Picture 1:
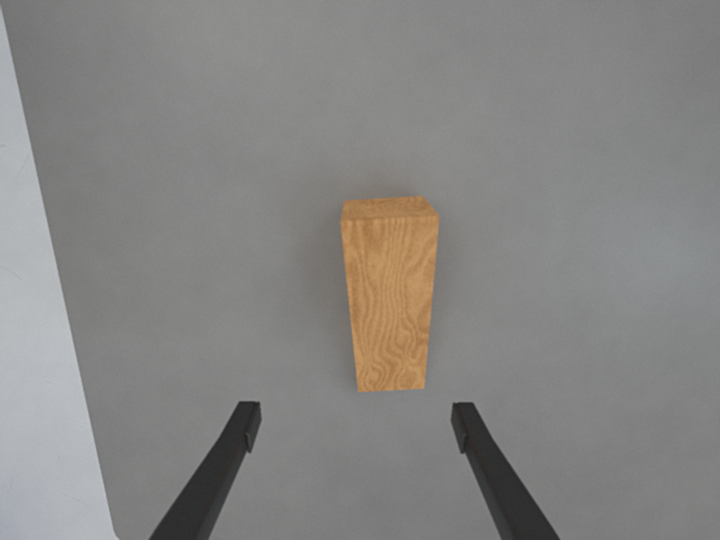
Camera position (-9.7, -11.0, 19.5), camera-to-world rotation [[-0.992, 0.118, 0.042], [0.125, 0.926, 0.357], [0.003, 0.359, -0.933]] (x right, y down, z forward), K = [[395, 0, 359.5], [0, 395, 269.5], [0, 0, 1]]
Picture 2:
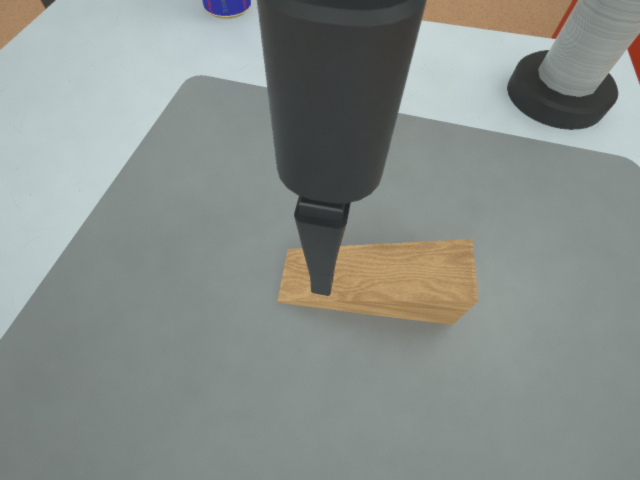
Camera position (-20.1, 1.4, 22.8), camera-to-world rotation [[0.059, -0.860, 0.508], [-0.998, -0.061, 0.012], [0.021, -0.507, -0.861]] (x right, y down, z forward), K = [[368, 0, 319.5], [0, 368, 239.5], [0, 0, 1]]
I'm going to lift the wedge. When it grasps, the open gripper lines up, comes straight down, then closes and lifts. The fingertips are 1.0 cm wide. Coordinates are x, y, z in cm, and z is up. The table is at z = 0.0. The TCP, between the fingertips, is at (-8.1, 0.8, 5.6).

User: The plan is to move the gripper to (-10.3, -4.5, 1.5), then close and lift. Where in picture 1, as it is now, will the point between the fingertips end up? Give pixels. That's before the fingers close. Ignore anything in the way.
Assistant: (388, 259)

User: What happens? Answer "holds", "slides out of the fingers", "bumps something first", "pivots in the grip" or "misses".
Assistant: holds
